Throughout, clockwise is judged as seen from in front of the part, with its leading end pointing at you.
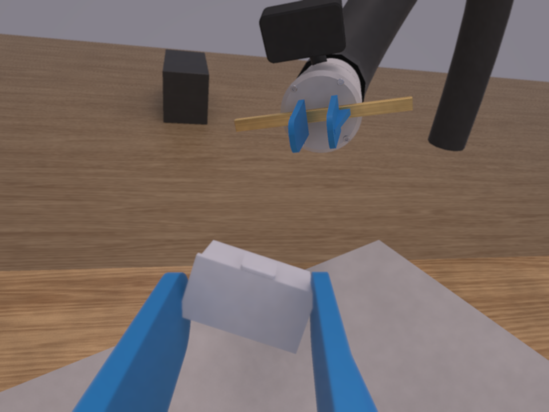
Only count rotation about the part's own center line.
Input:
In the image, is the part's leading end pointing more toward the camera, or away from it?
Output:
away
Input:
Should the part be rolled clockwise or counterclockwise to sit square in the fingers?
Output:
clockwise
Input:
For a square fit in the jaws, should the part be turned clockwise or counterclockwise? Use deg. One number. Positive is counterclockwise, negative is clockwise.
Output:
-19
